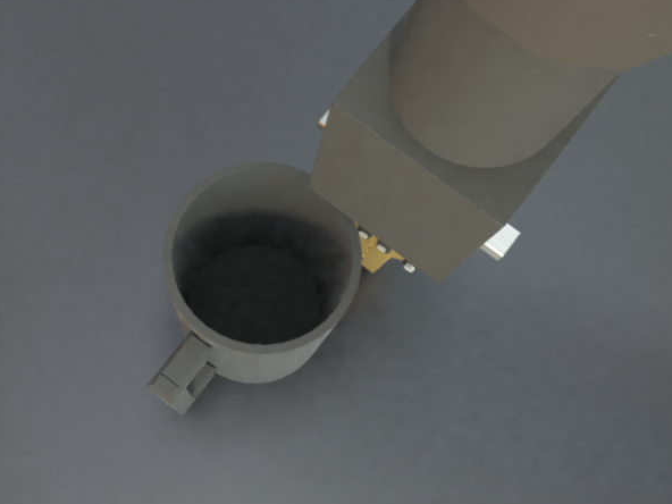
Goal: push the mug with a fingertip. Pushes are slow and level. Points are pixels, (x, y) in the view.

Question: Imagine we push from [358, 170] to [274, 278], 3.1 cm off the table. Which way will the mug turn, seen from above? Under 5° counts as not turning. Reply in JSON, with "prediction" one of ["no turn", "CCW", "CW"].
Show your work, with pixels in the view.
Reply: In the view, it goes mostly down.
The center of mass is at [248, 301]. Projected to the push's height, it's at [247, 307].
The push's line passes through the center of mass.
Pushing down, through the center of mass, slides it with almost no turn.
Answer: {"prediction": "no turn"}
